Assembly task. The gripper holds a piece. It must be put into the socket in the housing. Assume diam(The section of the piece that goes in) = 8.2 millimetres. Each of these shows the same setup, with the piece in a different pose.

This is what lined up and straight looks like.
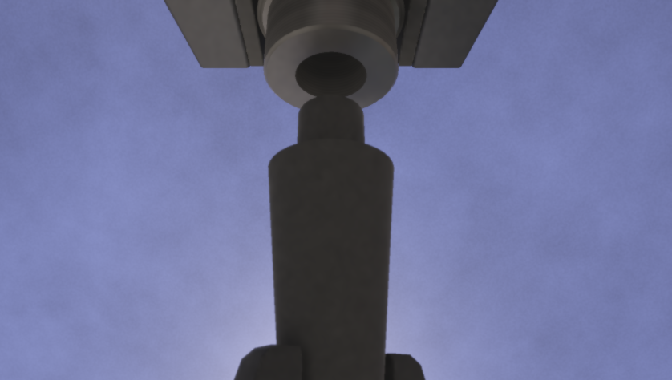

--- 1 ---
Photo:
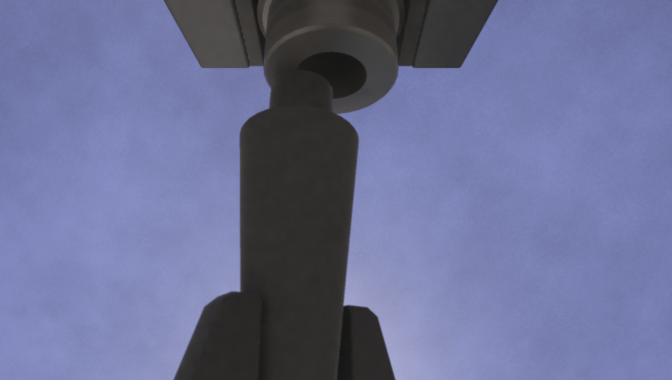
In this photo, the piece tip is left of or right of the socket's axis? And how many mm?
3.8 mm left
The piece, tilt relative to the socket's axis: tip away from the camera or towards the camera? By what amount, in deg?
2° away
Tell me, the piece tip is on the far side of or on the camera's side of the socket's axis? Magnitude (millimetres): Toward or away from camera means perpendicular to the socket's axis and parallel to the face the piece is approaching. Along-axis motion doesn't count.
1.5 mm to the far side
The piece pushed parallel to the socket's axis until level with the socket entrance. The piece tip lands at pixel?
[302, 83]

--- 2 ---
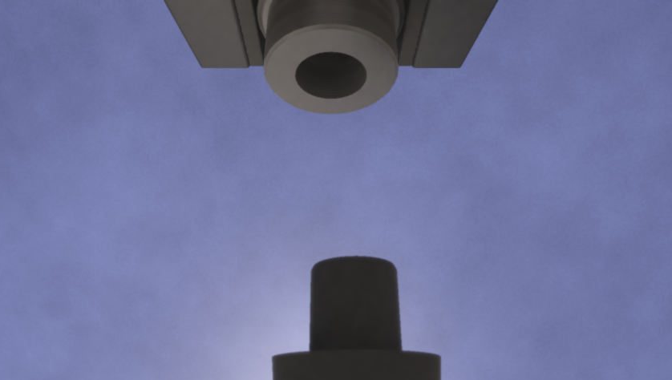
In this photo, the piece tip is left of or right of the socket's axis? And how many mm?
2.3 mm right
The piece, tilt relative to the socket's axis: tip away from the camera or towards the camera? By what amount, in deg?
0°
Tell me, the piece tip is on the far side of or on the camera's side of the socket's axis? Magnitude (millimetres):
4.6 mm to the camera's side
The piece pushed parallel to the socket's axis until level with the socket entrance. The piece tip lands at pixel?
[348, 51]

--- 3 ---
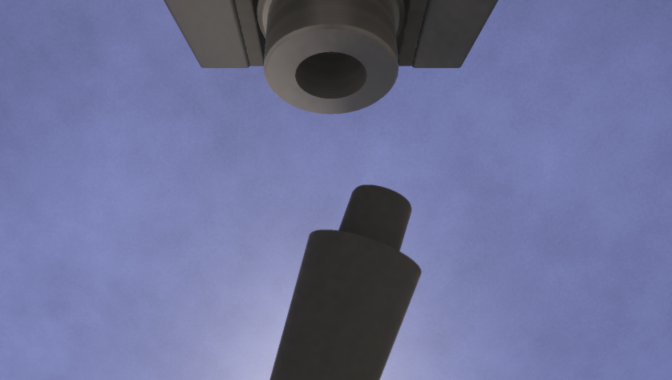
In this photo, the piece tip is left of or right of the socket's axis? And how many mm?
6.3 mm right
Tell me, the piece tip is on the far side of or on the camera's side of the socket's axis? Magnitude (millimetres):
8.2 mm to the far side
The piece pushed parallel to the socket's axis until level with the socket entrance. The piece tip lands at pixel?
[377, 111]

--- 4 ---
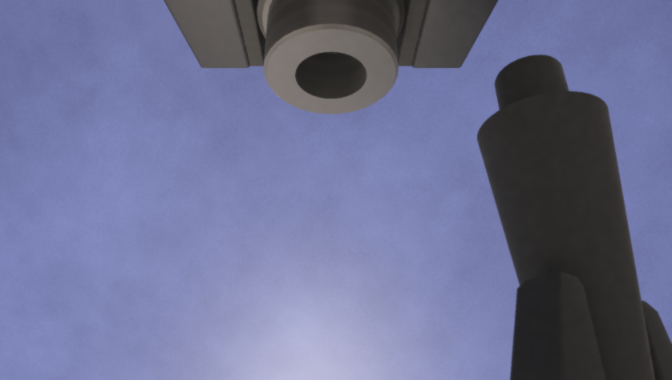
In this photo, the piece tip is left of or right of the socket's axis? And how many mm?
24.8 mm right
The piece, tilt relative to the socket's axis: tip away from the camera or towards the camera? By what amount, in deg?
0°
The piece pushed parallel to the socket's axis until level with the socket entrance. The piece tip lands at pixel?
[527, 74]

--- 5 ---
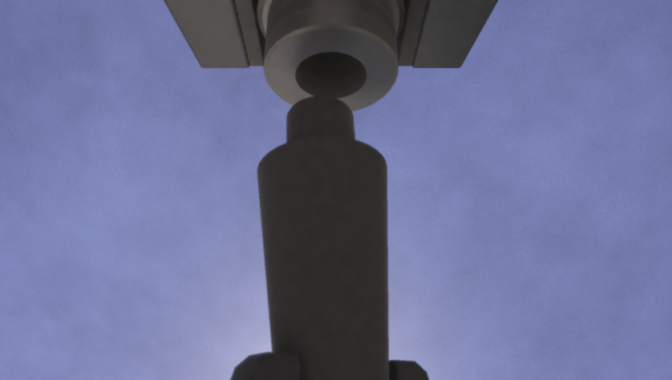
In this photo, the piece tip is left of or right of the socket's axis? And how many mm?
1.4 mm left
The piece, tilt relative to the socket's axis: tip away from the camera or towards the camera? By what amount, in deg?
4° away
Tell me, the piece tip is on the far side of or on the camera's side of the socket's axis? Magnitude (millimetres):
0.9 mm to the camera's side
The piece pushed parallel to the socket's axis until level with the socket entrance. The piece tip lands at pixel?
[320, 72]

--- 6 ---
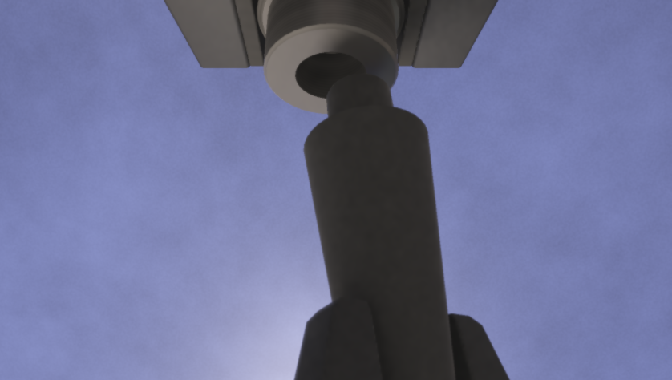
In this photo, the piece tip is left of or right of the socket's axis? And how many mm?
3.5 mm right
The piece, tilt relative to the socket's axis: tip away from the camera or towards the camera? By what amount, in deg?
5° away
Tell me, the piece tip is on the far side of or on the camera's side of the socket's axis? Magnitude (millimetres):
0.1 mm to the camera's side
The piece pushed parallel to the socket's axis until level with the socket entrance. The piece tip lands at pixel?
[357, 75]
